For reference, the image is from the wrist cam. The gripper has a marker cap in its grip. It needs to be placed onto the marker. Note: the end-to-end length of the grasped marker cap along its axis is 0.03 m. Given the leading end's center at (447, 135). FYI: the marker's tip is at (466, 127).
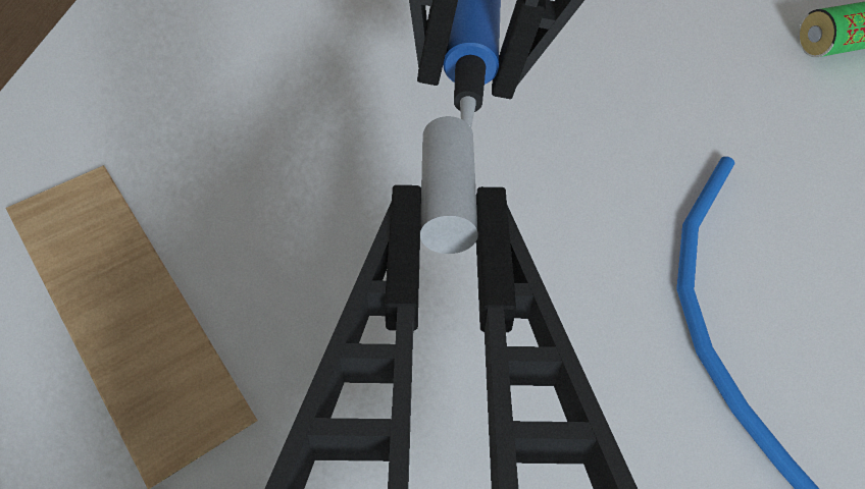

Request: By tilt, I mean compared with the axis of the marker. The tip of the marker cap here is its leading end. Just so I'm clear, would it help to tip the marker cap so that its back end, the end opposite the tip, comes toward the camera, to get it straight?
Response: No
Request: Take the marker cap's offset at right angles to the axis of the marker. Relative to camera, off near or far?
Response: Near
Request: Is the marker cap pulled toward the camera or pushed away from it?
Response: pulled
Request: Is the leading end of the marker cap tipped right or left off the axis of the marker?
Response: left
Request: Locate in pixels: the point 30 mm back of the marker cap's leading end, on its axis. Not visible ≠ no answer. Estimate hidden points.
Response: (449, 235)
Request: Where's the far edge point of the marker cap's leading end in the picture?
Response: (446, 154)
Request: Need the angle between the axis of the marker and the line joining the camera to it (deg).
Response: 44°
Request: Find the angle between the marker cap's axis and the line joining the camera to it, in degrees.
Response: 40°
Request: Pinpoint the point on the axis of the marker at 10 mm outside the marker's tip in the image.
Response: (464, 158)
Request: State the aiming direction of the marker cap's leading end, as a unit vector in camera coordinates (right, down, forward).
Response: [0.00, -0.76, 0.65]
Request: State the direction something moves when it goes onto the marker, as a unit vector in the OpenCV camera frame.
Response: [0.08, -0.81, 0.58]
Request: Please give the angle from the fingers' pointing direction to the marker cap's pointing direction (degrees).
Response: 0°
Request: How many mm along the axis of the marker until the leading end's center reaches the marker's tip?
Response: 9.0 mm
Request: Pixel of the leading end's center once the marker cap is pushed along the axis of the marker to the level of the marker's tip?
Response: (450, 108)
